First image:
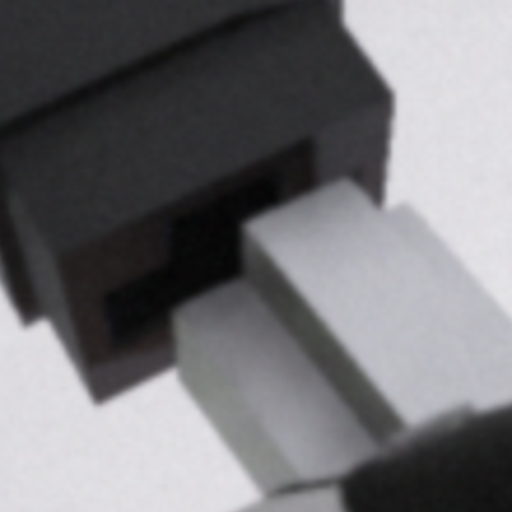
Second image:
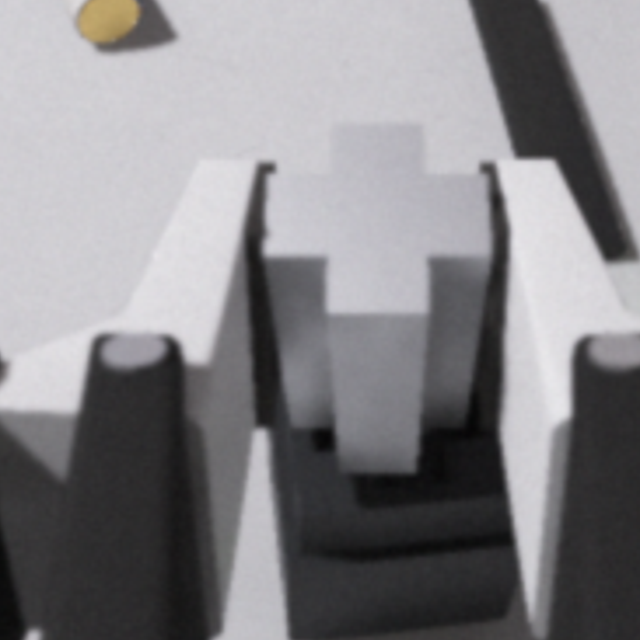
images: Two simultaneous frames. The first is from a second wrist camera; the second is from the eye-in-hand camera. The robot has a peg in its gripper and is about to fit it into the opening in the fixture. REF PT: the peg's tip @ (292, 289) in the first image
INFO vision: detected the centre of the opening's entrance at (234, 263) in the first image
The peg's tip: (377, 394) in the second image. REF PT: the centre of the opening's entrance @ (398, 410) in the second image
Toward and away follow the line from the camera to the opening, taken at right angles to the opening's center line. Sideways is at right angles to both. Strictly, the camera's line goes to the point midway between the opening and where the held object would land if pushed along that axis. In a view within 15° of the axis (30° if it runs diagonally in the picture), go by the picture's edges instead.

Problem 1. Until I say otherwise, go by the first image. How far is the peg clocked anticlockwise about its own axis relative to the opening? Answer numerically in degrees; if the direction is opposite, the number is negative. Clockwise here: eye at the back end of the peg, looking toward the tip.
-8
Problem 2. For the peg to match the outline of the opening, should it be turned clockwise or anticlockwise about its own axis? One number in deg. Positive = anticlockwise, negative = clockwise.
8
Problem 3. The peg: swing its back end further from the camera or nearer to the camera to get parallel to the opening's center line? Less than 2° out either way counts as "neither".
further
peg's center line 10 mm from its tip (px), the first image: (367, 382)
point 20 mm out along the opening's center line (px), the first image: (366, 481)
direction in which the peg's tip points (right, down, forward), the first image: [-0.47, -0.75, 0.47]
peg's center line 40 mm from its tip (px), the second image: (377, 219)
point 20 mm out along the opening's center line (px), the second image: (409, 312)
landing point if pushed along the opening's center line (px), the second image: (376, 411)
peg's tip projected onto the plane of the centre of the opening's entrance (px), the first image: (266, 248)
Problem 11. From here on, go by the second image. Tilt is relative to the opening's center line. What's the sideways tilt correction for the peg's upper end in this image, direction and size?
Right, 2°
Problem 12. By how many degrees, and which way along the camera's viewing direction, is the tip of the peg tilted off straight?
10° away from the camera
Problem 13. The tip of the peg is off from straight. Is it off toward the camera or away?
away
